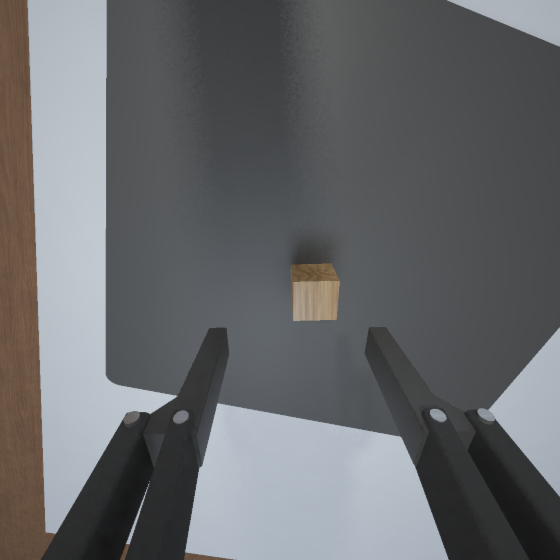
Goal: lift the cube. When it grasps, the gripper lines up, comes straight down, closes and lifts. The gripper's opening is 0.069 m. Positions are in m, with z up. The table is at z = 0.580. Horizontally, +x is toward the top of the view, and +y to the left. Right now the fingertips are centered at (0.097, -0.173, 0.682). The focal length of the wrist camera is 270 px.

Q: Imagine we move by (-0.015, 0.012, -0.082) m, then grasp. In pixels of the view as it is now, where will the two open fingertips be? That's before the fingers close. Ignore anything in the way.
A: (230, 291) and (317, 291)

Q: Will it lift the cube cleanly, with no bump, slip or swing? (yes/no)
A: no

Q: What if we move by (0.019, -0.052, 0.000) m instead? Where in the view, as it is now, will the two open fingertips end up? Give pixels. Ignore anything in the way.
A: (336, 307) and (482, 307)

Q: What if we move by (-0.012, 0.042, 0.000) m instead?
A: (147, 360) and (281, 360)

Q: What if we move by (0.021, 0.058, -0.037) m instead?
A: (136, 273) and (254, 273)

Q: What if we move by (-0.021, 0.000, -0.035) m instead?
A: (239, 333) and (346, 333)

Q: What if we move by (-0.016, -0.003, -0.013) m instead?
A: (238, 350) and (360, 349)

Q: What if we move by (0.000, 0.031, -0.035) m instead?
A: (187, 305) and (299, 305)

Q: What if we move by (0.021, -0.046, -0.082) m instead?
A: (305, 248) and (398, 248)
